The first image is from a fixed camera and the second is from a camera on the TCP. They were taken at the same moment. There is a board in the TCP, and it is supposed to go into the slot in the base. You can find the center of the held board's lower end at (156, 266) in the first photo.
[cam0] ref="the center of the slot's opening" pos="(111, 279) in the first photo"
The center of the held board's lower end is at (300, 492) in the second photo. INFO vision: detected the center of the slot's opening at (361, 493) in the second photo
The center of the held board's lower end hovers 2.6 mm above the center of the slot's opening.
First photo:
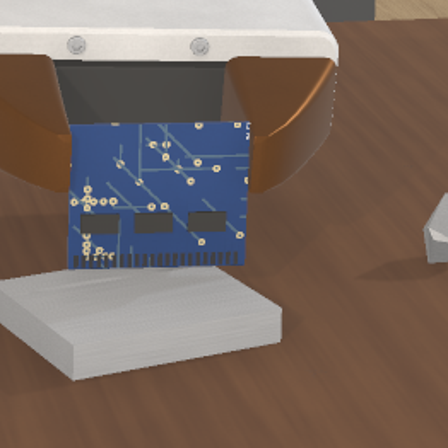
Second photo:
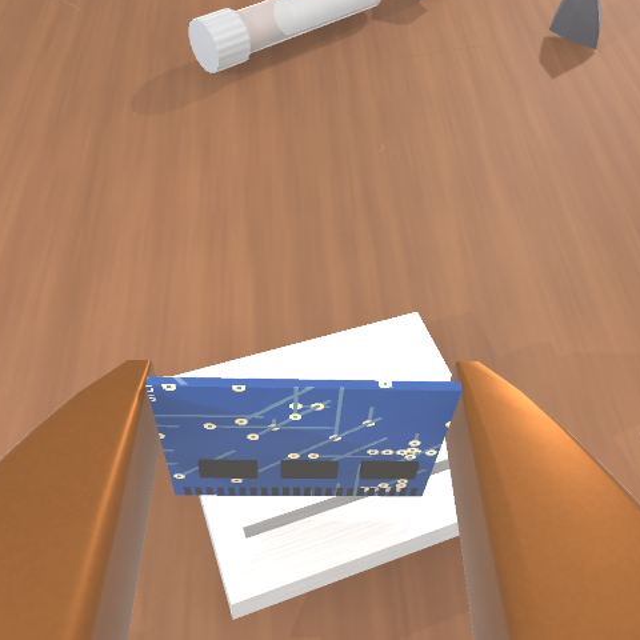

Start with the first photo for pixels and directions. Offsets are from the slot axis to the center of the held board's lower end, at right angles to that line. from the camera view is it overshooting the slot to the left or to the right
to the right
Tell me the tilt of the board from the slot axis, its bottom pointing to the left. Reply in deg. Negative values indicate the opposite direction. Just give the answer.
0.6
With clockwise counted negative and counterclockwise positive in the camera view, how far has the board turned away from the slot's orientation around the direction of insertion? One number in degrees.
-19.7°
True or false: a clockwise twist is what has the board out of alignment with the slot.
True
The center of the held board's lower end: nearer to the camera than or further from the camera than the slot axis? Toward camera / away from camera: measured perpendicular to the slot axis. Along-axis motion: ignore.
Further
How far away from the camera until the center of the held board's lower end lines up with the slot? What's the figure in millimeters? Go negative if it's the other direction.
-2.7
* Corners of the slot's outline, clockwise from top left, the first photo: (27, 291), (188, 264), (192, 267), (31, 294)
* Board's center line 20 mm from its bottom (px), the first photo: (158, 194)
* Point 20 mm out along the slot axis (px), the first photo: (111, 206)
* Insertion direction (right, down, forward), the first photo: [-0.01, 0.95, 0.32]
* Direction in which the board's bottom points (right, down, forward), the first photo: [-0.02, 0.95, 0.31]
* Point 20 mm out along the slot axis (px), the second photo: (373, 445)
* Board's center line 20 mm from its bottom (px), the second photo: (303, 443)
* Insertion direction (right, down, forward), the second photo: [-0.09, 0.63, 0.77]
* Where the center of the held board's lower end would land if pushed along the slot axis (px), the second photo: (300, 498)
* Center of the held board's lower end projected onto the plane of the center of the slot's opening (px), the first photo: (156, 276)
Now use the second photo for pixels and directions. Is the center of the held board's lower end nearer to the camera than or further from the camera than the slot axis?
Nearer
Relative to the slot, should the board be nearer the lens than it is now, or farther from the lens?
Farther
